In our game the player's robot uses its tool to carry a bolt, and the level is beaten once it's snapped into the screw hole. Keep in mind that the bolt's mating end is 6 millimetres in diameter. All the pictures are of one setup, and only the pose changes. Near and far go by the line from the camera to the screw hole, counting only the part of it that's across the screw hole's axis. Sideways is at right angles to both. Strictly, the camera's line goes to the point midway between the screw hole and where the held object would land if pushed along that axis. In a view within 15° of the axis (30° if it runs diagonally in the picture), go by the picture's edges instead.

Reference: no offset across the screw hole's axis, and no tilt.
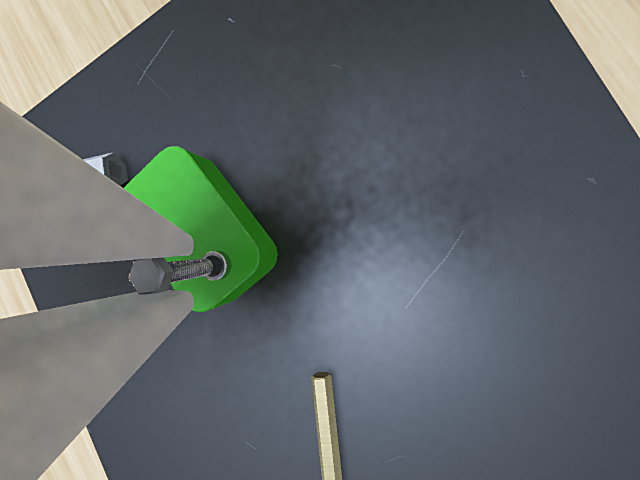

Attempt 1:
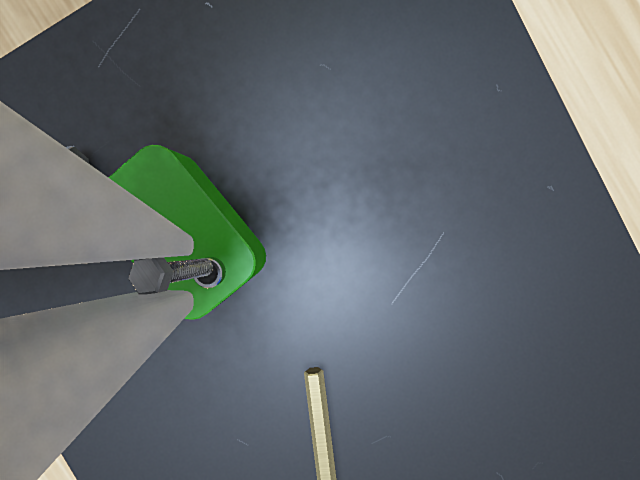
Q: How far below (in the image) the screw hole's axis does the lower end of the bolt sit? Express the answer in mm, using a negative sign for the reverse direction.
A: -2
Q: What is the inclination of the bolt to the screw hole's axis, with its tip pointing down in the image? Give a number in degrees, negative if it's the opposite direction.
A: 7
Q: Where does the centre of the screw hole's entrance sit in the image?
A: (206, 273)
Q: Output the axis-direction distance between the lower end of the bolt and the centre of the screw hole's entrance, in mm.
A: 1 mm

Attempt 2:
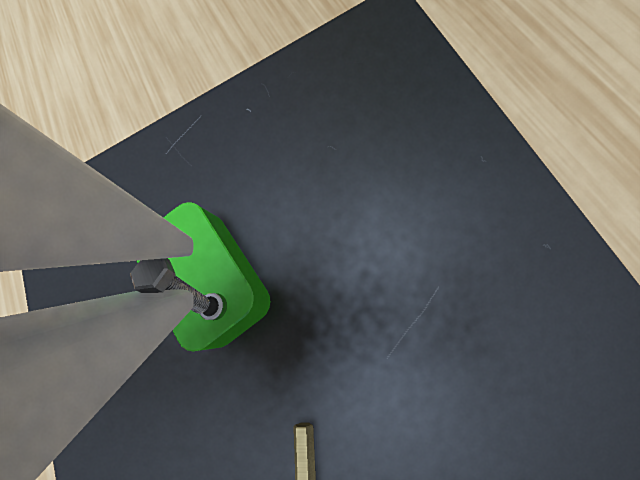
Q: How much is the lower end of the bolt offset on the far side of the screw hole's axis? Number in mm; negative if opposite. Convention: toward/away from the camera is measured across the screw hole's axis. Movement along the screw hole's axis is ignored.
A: -7
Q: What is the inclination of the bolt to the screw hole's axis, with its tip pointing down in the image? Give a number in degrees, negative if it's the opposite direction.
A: 15
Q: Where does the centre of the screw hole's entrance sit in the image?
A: (209, 306)
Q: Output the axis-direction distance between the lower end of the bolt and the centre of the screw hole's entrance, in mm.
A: 17 mm

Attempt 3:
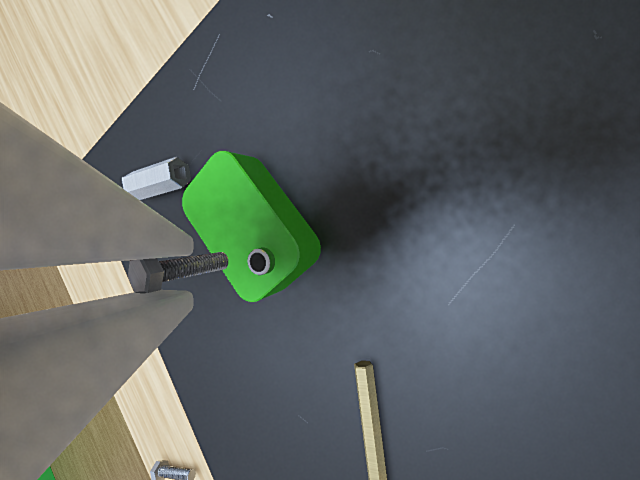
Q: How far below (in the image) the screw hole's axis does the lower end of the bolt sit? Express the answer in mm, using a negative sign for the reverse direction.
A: -3
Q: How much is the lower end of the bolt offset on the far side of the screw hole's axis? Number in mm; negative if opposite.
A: -1
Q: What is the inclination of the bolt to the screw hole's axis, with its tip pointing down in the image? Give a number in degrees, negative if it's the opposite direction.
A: 2
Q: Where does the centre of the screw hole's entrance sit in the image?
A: (257, 262)
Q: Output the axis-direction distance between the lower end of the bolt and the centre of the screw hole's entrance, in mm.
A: 19 mm

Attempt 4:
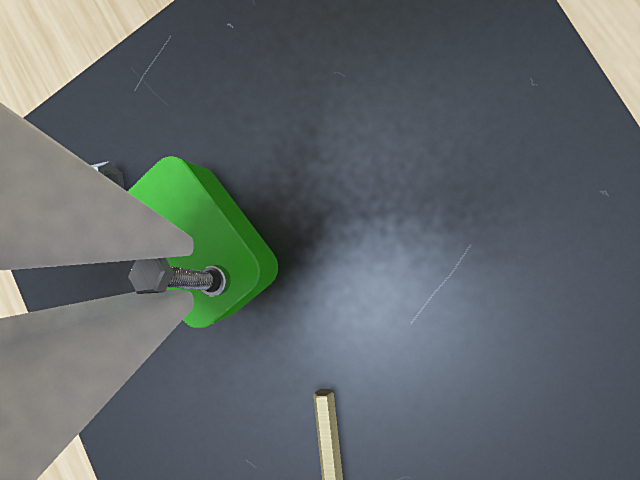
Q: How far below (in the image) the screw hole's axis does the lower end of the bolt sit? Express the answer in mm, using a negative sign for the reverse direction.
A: -1
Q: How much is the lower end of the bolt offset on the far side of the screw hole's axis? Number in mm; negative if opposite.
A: 1
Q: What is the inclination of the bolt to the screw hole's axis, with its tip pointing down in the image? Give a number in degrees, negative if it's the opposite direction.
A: 10
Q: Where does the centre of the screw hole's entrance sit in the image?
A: (210, 281)
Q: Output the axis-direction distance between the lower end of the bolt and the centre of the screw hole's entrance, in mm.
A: 1 mm

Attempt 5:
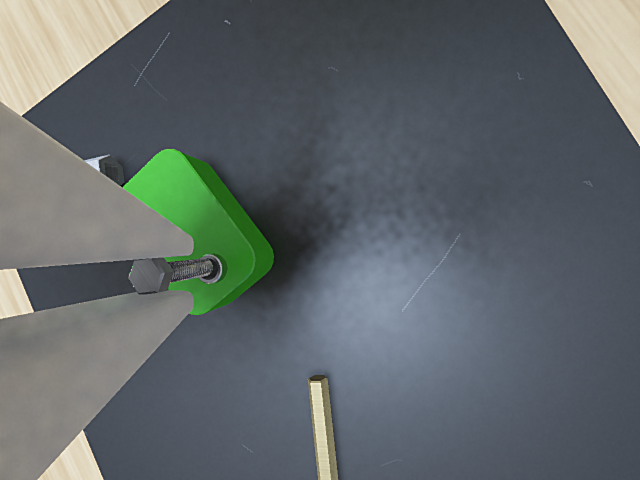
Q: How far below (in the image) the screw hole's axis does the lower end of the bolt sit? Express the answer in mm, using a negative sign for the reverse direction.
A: -1
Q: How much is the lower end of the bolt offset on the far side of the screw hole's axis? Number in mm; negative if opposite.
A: -1
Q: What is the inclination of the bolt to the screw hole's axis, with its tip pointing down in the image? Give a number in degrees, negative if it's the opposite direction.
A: 0
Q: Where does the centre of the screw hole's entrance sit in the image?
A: (207, 269)
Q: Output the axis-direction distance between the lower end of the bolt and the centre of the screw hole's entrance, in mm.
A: 4 mm

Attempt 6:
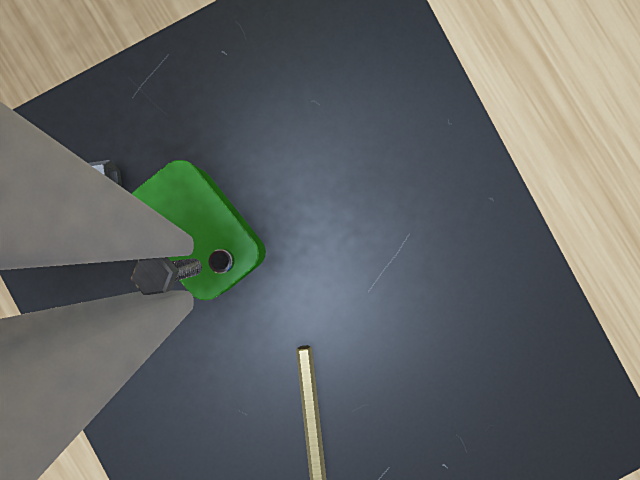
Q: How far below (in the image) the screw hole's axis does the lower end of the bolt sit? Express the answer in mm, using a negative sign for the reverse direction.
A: 0
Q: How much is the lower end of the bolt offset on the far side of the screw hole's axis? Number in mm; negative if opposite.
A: 0
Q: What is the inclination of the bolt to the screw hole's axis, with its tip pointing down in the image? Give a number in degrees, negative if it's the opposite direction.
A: 0
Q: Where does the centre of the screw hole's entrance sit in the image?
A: (219, 261)
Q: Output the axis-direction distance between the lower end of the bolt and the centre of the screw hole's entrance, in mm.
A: 29 mm

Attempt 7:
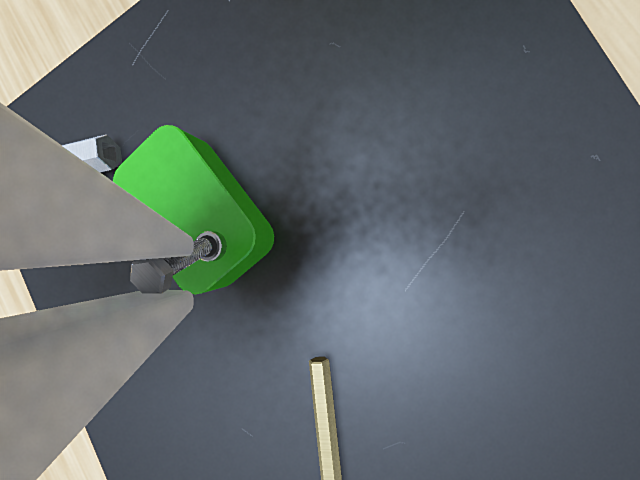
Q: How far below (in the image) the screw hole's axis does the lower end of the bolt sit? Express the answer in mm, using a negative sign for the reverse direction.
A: 0
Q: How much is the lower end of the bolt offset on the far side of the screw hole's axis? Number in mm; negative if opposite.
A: 0
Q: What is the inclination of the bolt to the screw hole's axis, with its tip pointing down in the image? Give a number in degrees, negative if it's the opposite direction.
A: -16
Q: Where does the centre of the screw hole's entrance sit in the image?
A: (206, 246)
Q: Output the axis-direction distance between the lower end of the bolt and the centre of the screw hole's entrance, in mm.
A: 2 mm
